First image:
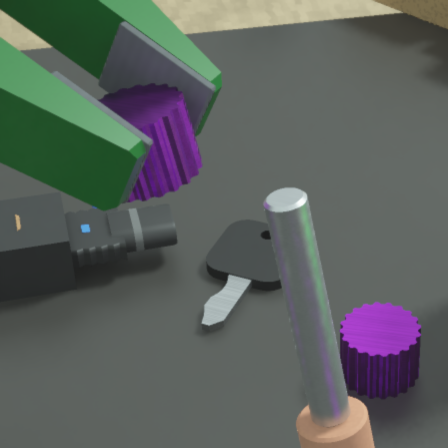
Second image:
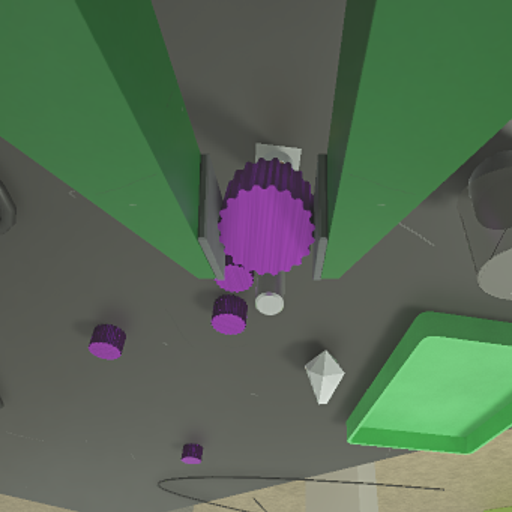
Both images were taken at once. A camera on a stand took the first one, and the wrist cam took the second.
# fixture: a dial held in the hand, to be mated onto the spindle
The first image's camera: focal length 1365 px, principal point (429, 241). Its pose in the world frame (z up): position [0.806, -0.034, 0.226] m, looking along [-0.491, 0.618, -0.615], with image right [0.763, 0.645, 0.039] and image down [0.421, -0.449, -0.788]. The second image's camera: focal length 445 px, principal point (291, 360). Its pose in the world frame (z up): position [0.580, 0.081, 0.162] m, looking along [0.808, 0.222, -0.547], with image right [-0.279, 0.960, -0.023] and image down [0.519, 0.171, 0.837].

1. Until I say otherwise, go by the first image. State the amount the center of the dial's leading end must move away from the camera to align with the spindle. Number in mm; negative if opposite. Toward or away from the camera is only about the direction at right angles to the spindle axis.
-18.6
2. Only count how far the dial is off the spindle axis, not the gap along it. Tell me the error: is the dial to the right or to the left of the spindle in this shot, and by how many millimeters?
To the left, 21.8 millimeters
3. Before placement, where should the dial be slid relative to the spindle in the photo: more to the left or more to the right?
It should be slid more to the right.
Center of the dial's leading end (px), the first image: (151, 174)
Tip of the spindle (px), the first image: (284, 197)
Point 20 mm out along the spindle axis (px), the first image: (262, 93)
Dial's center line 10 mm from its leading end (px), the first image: (135, 126)
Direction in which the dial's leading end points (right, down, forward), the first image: [0.16, 0.83, 0.53]
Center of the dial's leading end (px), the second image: (269, 202)
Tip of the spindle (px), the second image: (269, 305)
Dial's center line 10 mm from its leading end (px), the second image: (267, 224)
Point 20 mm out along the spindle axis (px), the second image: (266, 360)
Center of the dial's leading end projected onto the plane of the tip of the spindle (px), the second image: (269, 201)
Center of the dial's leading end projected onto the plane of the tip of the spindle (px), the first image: (152, 177)
